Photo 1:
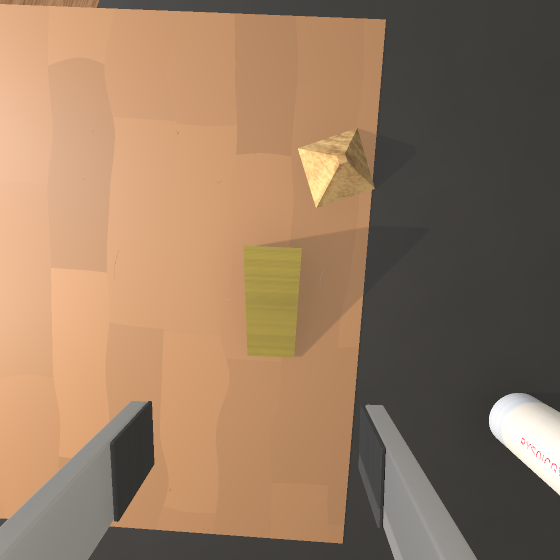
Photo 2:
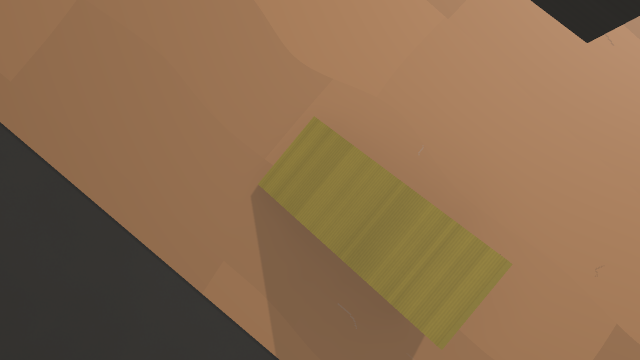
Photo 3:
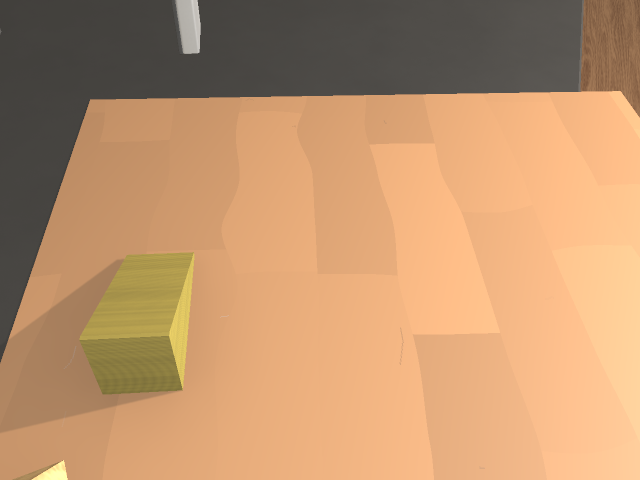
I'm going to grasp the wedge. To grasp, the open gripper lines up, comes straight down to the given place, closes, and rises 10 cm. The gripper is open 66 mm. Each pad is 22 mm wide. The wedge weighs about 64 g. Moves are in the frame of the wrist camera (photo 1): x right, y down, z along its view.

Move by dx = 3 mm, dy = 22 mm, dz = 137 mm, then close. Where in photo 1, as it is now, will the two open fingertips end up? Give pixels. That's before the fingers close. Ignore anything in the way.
[230, 373] and [316, 374]

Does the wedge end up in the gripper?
No

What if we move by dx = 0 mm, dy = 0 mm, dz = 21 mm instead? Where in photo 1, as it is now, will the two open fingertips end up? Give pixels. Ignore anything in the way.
[176, 405] and [344, 408]

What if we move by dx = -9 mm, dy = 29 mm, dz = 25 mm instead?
[157, 472] and [320, 475]
